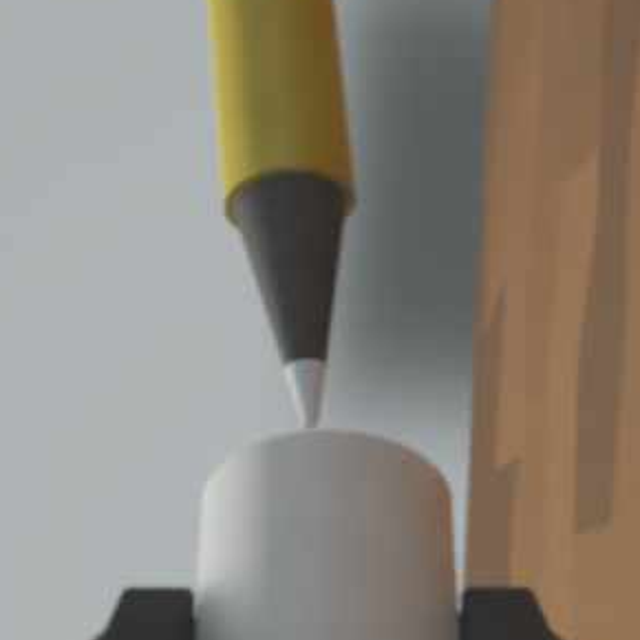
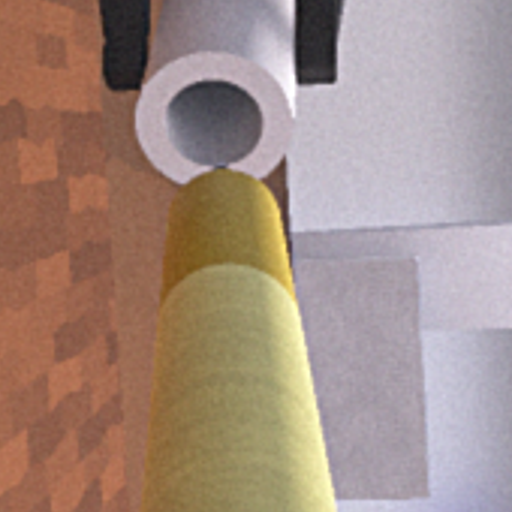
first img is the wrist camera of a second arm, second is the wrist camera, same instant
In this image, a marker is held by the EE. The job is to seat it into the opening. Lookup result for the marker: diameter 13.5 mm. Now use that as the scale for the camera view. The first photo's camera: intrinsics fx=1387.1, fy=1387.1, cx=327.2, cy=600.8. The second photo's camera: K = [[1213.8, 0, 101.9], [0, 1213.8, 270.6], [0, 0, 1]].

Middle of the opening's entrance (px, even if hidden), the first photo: [327, 507]
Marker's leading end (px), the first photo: [310, 425]
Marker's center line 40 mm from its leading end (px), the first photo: [277, 73]
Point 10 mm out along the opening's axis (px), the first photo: [327, 422]
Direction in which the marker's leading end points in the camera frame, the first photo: [0.09, 0.96, -0.28]
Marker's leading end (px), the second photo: [220, 168]
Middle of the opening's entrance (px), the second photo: [213, 124]
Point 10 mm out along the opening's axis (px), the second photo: [208, 159]
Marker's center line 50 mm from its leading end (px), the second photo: [227, 303]
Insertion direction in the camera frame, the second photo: [0.14, -0.58, 0.80]
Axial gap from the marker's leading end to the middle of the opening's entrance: 11 mm
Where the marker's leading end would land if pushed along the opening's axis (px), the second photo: [225, 131]
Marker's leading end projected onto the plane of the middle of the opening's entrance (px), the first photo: [310, 515]
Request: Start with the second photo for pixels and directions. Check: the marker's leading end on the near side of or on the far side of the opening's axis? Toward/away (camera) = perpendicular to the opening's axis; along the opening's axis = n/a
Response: Far side
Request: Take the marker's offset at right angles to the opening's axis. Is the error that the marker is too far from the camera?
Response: Yes
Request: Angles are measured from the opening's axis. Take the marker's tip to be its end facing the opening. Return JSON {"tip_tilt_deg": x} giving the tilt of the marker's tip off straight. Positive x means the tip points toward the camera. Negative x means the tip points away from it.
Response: {"tip_tilt_deg": -15.8}
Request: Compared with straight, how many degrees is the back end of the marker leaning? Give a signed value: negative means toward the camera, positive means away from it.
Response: -15.8°
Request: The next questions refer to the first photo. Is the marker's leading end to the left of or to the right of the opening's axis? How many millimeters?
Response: Left, 2 mm
